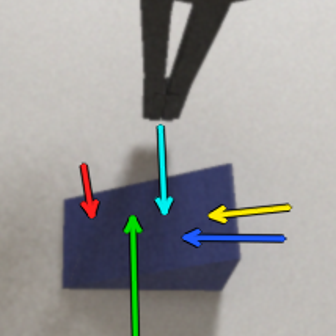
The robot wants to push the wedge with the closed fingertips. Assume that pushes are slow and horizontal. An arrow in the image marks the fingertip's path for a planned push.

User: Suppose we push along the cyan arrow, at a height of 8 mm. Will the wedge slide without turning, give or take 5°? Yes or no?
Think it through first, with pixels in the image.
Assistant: The push goes from [160, 127] to [164, 211].
In the image, it goes mostly down.
The center of mass is at [167, 233]. Projected to the push's height, it's at [165, 238].
The push's line passes through the center of mass.
Pushing down, through the center of mass, slides it with almost no turn.
Answer: Yes
